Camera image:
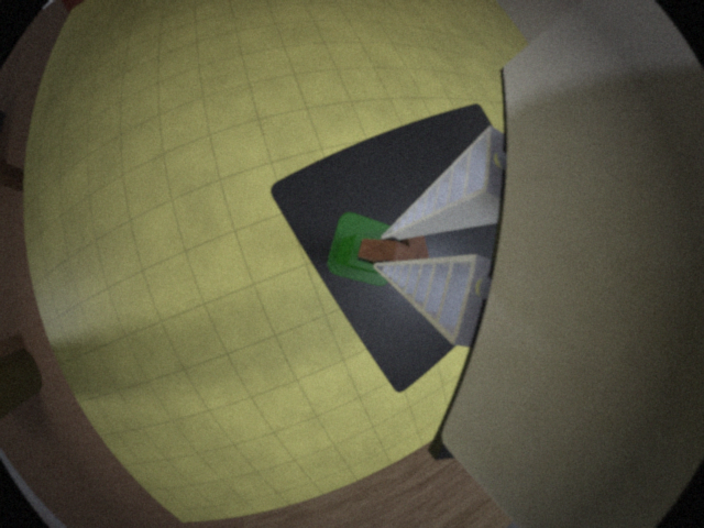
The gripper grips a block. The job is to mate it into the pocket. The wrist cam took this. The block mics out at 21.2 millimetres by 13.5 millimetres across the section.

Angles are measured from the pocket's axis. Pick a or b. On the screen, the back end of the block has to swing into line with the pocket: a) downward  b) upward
b
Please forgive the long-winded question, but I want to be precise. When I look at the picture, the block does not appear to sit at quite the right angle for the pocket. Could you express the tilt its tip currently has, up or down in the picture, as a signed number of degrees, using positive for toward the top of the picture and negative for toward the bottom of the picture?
+8°
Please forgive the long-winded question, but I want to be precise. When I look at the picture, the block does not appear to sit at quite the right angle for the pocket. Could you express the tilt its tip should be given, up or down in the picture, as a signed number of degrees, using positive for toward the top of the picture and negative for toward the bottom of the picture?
-8°
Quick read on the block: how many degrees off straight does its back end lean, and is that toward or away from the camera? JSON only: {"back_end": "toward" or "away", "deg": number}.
{"back_end": "away", "deg": 20}
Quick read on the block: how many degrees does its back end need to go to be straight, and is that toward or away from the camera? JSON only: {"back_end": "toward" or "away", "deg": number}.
{"back_end": "toward", "deg": 20}
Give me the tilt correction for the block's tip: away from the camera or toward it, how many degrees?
Away from the camera, 20°
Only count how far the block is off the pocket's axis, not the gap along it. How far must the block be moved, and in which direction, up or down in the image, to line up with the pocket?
3 mm down
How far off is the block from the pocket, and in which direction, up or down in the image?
3 mm up
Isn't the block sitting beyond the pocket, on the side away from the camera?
No
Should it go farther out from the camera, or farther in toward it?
Farther out from the camera, 9 mm.
